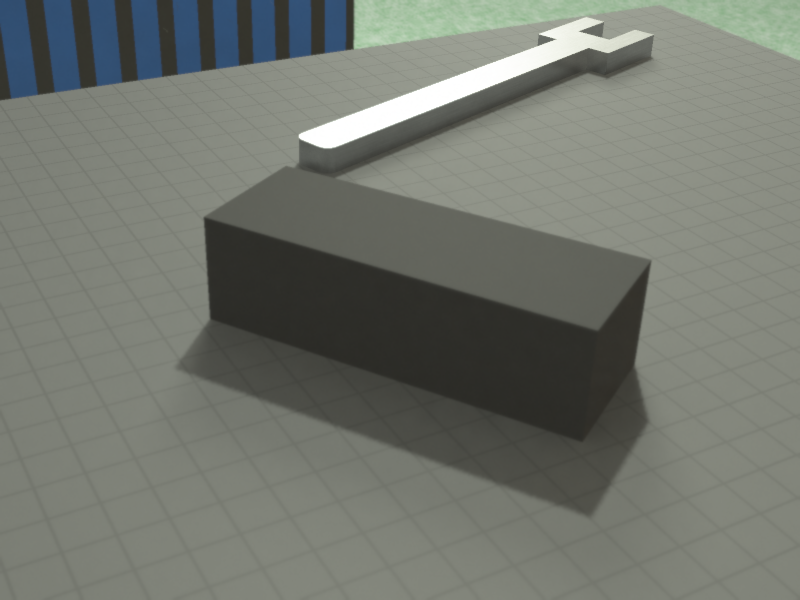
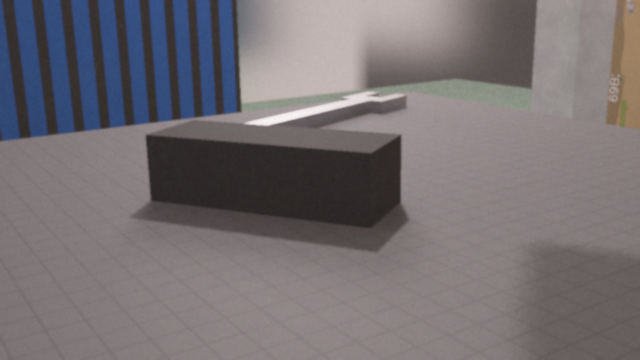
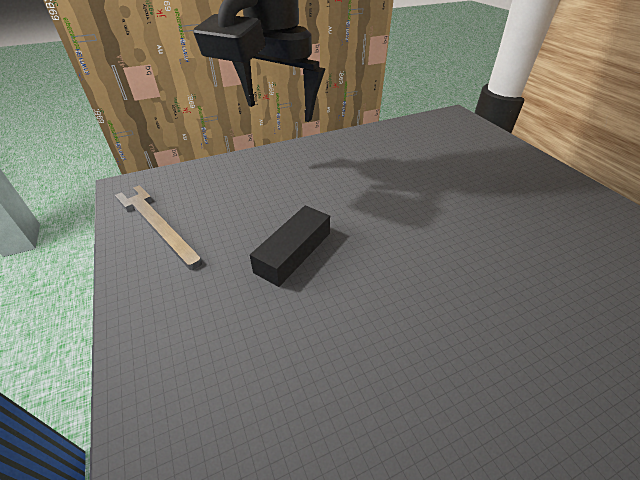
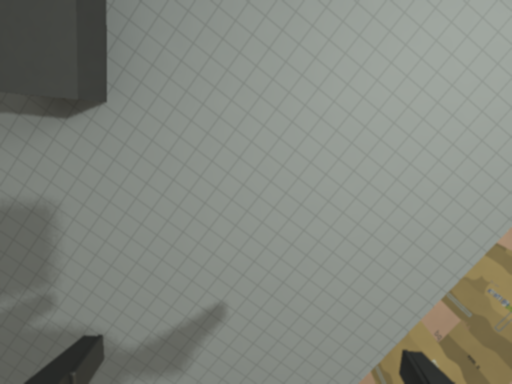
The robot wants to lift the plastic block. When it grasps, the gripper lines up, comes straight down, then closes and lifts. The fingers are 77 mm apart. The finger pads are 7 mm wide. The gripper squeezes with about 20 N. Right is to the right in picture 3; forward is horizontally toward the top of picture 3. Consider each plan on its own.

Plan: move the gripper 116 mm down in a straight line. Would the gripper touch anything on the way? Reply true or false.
true

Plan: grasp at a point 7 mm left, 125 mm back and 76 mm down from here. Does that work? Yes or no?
No

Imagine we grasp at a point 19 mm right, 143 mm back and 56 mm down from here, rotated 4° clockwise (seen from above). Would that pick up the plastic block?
No.

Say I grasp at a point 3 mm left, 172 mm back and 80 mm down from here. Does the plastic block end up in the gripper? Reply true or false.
true

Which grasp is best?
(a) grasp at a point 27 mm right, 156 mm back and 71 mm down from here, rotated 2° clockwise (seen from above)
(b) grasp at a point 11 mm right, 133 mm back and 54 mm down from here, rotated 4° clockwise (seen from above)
(a)
